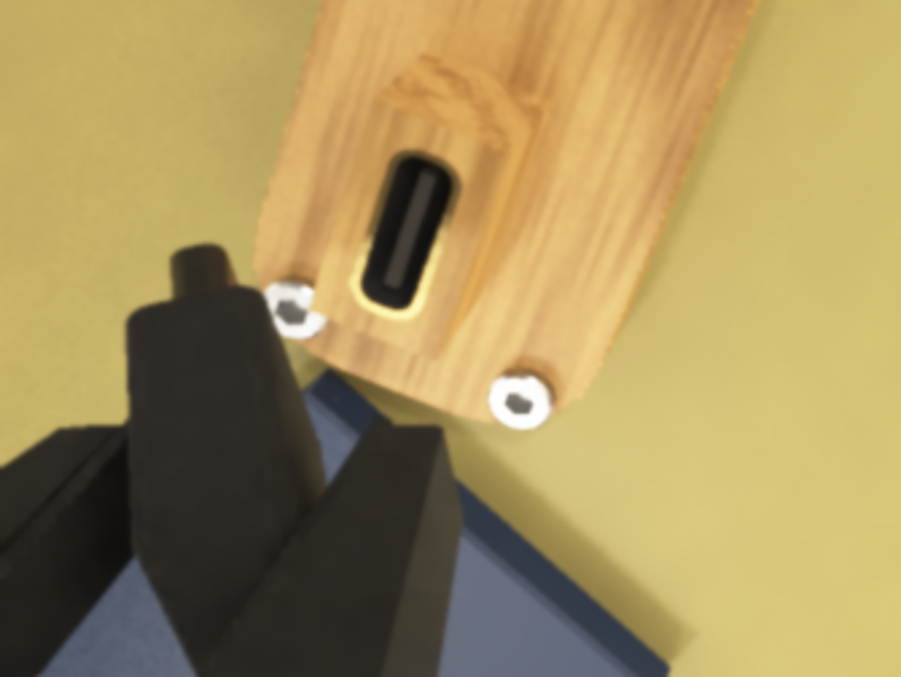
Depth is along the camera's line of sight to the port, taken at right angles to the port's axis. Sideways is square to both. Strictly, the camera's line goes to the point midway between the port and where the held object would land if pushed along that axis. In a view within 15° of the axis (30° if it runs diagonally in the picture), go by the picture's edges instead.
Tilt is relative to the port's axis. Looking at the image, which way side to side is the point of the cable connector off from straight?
Left
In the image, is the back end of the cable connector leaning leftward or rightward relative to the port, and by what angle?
Rightward, 27°
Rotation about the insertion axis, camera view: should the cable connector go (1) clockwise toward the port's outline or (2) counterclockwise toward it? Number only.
1
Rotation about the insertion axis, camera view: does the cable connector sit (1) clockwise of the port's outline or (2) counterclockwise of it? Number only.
2
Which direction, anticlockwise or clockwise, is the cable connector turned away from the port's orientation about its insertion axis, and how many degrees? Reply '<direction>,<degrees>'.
anticlockwise,26
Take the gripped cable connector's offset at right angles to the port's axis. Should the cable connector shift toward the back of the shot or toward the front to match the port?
Toward the front
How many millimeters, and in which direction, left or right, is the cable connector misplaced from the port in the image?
6 mm, left
